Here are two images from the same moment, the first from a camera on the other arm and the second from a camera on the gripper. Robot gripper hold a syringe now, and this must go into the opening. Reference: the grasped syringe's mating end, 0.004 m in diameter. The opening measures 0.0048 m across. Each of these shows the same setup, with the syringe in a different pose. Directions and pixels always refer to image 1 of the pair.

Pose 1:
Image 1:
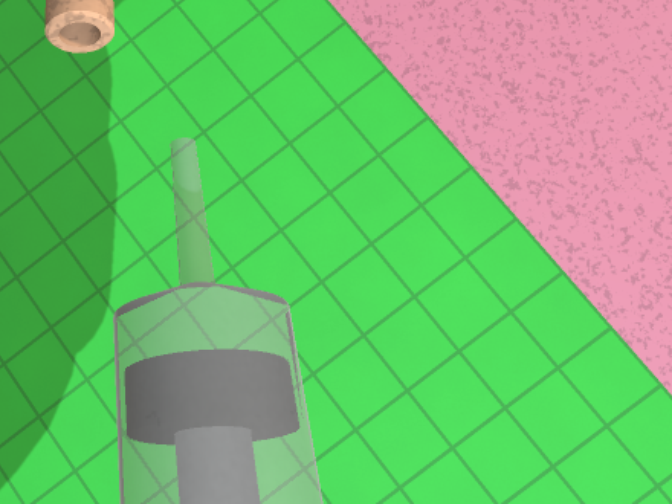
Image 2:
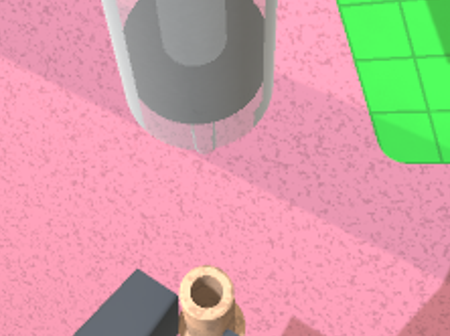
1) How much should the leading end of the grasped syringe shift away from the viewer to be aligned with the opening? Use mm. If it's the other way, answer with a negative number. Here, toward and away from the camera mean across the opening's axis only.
-17.0
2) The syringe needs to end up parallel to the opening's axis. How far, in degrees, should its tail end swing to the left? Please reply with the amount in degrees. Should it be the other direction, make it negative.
0
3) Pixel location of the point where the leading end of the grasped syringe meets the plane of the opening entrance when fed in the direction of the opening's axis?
(179, 105)

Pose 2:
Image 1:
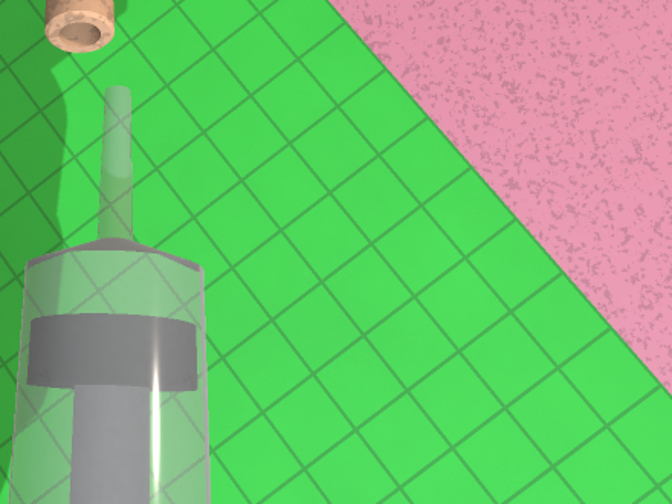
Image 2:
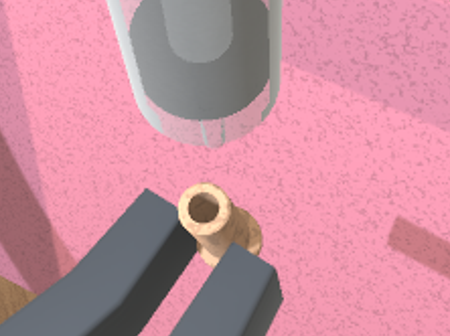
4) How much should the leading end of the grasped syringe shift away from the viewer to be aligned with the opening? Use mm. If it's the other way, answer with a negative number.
-9.2
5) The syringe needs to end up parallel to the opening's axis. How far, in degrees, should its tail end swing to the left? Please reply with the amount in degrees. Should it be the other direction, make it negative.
-3
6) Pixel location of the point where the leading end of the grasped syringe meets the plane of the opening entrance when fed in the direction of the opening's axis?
(117, 77)

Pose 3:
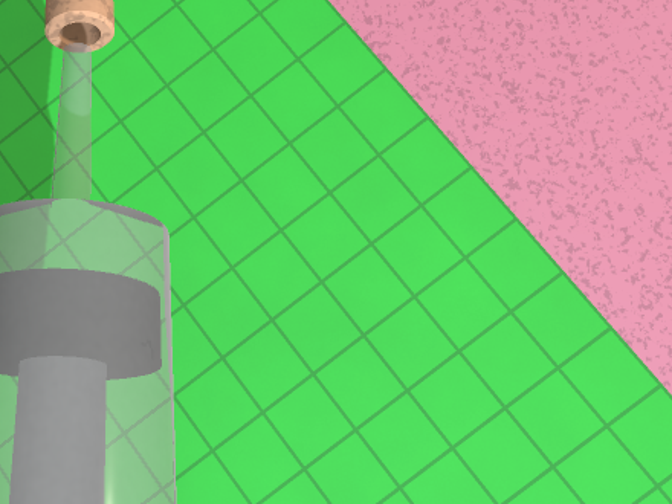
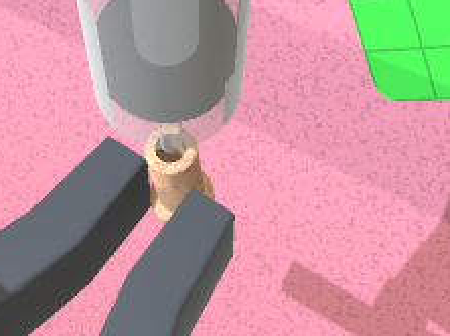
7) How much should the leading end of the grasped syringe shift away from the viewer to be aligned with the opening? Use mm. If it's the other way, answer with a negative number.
-0.2
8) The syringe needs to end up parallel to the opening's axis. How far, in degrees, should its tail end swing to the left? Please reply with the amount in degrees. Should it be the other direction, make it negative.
-3
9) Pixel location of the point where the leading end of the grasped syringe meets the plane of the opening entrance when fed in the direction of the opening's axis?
(77, 36)
